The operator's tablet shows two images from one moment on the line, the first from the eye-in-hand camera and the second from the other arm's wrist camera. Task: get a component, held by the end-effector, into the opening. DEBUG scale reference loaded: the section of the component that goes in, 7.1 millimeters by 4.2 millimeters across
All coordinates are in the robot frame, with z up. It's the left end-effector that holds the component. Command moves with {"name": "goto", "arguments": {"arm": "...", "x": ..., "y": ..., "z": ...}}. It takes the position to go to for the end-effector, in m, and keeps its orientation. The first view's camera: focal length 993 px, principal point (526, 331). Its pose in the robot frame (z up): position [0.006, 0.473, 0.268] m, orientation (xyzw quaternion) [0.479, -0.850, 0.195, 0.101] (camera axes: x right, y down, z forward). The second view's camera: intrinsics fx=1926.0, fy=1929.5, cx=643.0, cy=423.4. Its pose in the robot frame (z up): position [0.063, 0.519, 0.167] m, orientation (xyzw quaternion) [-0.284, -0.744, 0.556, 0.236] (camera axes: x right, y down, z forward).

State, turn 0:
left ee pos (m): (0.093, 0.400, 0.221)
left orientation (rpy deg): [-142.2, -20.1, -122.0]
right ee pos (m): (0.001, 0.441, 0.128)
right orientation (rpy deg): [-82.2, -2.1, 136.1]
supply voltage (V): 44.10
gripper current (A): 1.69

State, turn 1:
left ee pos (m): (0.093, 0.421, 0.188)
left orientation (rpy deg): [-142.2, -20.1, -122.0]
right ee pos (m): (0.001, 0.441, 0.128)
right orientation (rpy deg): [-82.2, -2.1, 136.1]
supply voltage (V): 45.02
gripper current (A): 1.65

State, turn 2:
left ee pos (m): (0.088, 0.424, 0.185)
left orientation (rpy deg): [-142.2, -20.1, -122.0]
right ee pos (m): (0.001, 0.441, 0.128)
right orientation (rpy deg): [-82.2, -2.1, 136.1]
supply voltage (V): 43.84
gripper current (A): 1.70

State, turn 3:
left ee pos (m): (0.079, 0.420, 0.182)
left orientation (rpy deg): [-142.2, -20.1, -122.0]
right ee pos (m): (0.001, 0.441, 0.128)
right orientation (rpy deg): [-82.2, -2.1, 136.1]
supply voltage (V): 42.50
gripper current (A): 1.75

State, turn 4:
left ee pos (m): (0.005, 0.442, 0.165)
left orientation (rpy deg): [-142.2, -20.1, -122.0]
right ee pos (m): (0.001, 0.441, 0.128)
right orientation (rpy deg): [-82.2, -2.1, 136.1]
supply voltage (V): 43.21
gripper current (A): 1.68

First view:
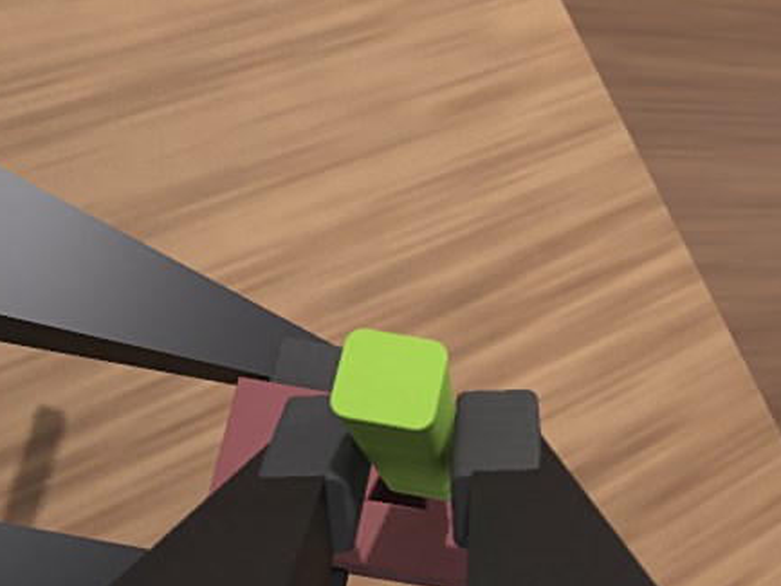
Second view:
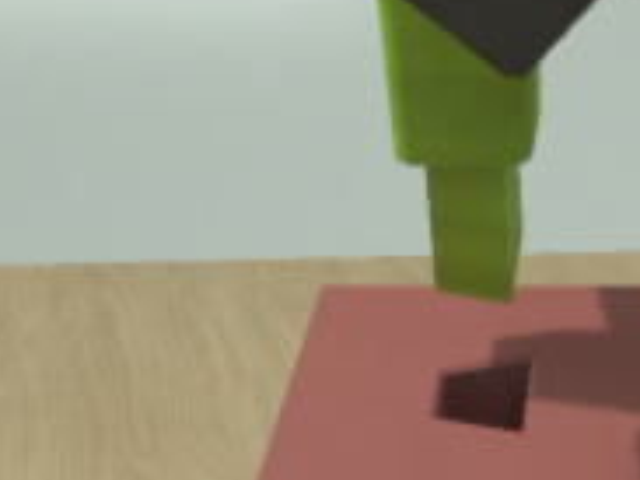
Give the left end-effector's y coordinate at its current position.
0.442
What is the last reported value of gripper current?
1.68 A
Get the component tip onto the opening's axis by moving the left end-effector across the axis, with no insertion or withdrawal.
{"name": "goto", "arguments": {"arm": "left", "x": 0.007, "y": 0.445, "z": 0.164}}
